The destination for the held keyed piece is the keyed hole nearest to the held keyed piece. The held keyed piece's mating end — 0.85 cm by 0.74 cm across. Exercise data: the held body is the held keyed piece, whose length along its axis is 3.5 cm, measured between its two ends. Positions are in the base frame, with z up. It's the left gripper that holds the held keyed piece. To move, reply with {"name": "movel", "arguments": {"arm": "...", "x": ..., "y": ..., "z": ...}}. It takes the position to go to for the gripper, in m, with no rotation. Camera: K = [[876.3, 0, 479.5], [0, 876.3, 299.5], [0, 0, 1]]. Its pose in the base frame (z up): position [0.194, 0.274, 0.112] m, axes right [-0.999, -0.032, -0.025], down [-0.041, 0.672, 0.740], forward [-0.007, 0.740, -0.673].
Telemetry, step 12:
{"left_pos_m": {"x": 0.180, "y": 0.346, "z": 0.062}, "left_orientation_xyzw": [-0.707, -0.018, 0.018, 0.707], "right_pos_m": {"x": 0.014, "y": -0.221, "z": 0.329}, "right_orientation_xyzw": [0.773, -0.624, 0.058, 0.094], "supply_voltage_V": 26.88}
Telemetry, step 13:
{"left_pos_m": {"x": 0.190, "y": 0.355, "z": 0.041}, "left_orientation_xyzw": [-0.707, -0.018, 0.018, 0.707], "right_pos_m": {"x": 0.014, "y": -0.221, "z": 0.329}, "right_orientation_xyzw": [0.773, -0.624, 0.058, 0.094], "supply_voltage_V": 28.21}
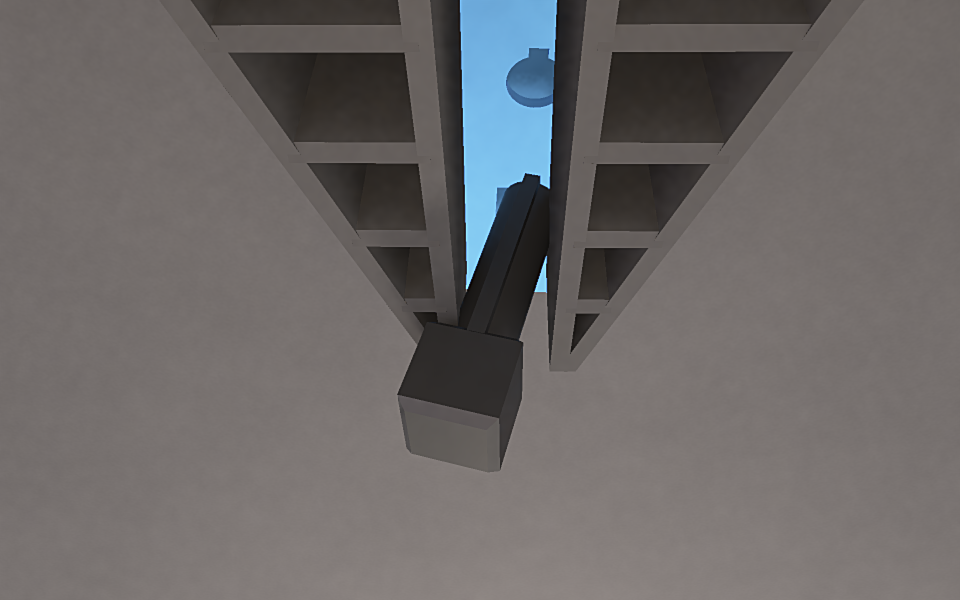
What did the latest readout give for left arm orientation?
[-0.707, -0.018, 0.018, 0.707]

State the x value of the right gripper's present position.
0.014 m

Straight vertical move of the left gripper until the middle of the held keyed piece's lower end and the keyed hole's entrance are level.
{"name": "movel", "arguments": {"arm": "left", "x": 0.190, "y": 0.355, "z": 0.023}}
